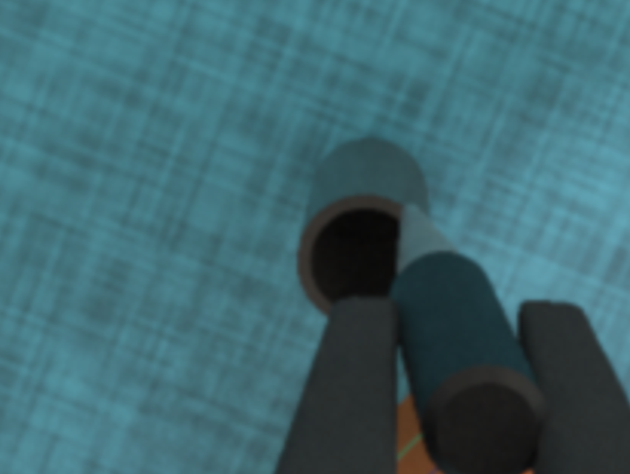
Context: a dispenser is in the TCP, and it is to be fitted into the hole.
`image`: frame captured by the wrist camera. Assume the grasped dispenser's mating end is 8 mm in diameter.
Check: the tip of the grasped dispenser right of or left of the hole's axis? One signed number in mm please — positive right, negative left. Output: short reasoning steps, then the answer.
Tip at (410, 210), hole at (364, 261)
Gap along the axis ≈ 7.6 mm
Pushed straight in, it lands at (409, 196)
Its miss has a component of 44.8 px right
Scale that way ≈ 9.5 px/mm
Offset = 44.8 / 9.5 = 4.7 mm
So: +4.7
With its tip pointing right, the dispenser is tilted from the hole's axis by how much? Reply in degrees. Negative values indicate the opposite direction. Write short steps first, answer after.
Tip at (410, 210)
50 mm back along its center line: (457, 344)
If it were straight, that would be at (414, 329)
The difference has a component of 42.1 px right
At about 12.65 px/mm, that's 42.1 / 12.65 = 3.3 mm
Its back end leans asin(3.3 / 50) = 4° that way, so its tip points left
So: -4
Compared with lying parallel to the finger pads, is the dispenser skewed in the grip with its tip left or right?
Left
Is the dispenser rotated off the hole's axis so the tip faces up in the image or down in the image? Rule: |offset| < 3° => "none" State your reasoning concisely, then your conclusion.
Tip at (410, 210)
50 mm back along its center line: (457, 344)
If it were straight, that would be at (414, 329)
The difference has a component of 15.9 px down in the image
At about 12.28 px/mm, that's 15.9 / 12.28 = 1.3 mm
Its back end leans asin(1.3 / 50) = 1° that way, so its tip points up in the image
So: none
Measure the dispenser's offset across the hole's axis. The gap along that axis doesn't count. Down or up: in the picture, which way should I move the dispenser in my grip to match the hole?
down
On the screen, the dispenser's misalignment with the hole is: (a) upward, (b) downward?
(a) upward
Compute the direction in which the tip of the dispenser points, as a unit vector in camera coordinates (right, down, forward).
[-0.08, -0.22, 0.97]
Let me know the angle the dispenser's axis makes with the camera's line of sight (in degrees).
13°
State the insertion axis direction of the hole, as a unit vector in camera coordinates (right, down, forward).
[-0.01, -0.20, 0.98]
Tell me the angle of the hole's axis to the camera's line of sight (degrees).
12°
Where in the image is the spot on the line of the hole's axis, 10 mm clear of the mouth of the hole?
(363, 282)
